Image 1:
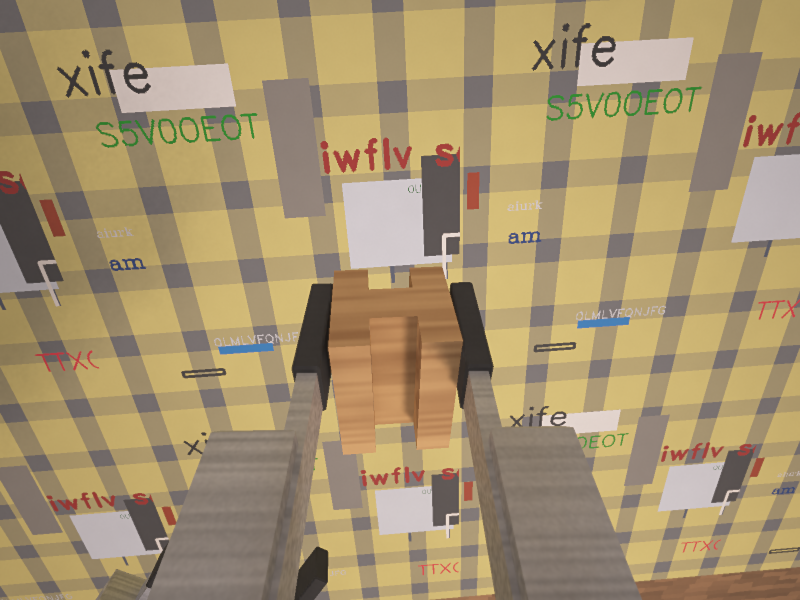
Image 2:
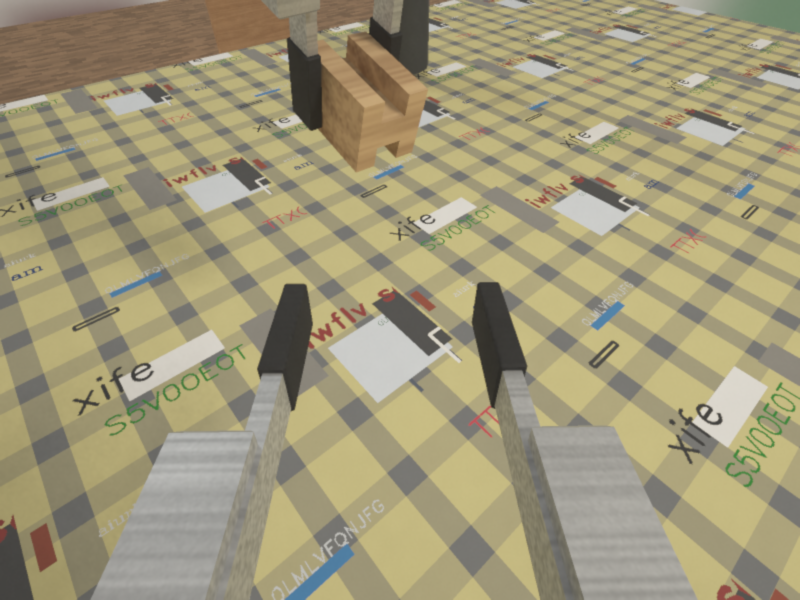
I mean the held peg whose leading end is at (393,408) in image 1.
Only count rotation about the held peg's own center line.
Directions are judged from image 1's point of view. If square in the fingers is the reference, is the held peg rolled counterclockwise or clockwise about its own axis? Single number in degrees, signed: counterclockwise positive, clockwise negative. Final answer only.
3.3

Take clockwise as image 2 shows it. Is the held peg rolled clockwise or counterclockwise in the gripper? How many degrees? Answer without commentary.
3.3° clockwise

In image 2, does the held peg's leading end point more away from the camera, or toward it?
toward
